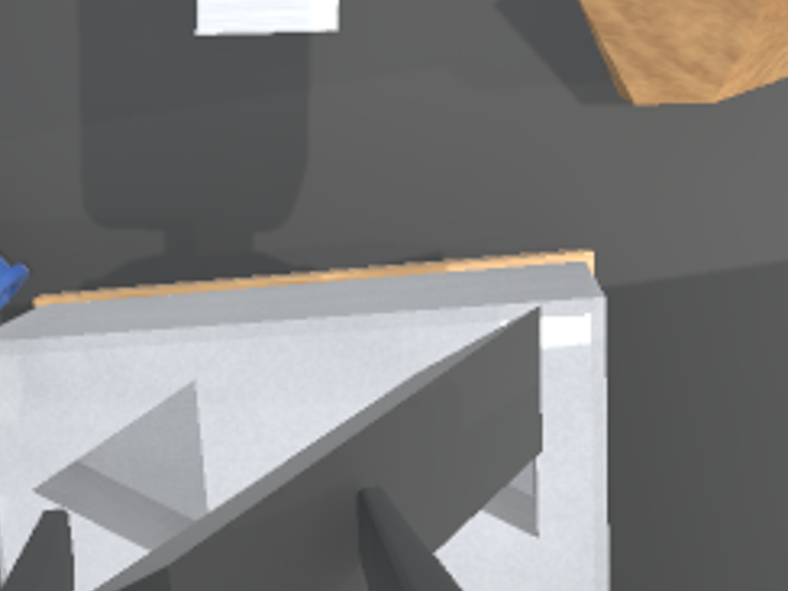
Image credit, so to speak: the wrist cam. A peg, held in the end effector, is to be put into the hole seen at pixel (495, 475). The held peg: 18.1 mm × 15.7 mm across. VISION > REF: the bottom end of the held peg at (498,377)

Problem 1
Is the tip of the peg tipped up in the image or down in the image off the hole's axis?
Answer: up
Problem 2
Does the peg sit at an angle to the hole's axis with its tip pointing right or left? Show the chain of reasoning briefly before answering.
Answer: Tip at (498,377)
50 mm back along its center line: (303,526)
If it were straight, that would be at (503,502)
The difference has a component of 198.8 px left
At about 11.51 px/mm, that's 198.8 / 11.51 = 17.3 mm
Its rear end leans asin(17.3 / 50) = 20° that way, so its tip points right
So: right
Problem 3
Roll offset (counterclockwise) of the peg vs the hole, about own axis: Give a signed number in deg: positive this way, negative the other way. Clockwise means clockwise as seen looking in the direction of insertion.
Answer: -1
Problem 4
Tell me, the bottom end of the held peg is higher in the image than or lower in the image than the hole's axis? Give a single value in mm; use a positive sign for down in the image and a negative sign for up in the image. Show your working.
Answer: Tip at (498,377), hole at (495,475)
Gap along the axis ≈ 18.6 mm
Pushed straight in, it lands at (496,347)
Its miss has a component of 127.3 px up in the image
Scale that way ≈ 7.1 px/mm
Offset = 127.3 / 7.1 = 17.9 mm
So: -17.9
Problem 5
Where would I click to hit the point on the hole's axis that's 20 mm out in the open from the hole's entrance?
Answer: (496,521)
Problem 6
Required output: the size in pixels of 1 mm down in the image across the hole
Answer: 6.9
